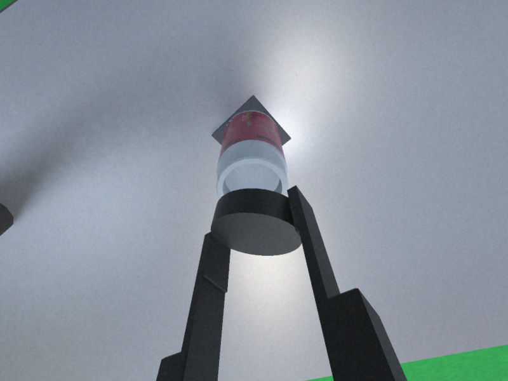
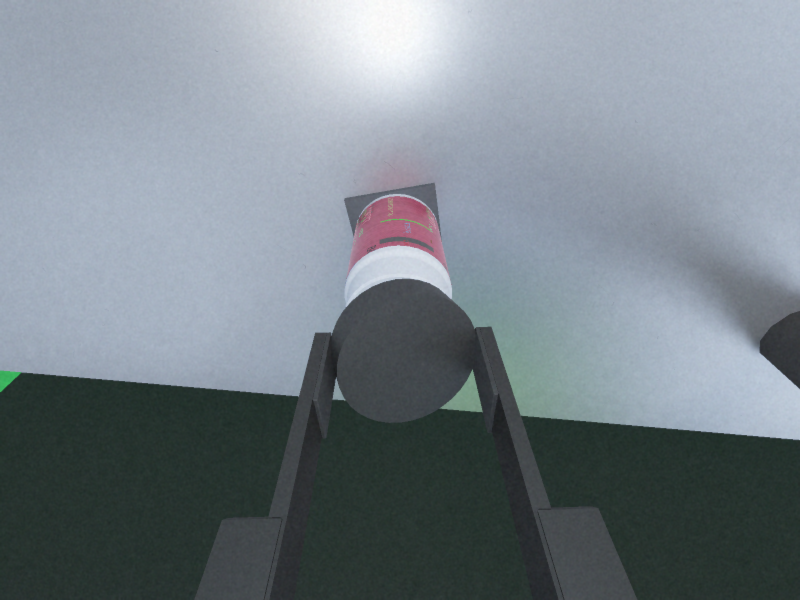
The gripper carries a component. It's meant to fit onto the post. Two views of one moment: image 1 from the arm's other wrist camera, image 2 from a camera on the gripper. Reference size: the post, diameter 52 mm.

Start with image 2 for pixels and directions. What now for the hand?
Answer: Swing the component's tail end 17 deg left and 11 deg farther from the camera, pivoting on its leading end. Move the component 0.7 mm right and 6.3 mm farther from the camera. Then slide it straight on.
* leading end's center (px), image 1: (258,214)
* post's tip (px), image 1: (252,189)
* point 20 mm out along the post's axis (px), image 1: (252,207)
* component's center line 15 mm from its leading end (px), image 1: (256,234)
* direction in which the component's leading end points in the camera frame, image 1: [0.13, -0.80, 0.59]
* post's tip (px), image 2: (398,321)
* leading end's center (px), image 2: (397,341)
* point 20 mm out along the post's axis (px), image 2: (399,350)
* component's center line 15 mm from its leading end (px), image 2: (409,360)
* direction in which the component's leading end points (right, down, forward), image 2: [-0.30, -0.39, 0.87]
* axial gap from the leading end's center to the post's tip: 21.4 mm
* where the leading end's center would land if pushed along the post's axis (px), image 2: (397,311)
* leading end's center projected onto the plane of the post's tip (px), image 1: (258,195)
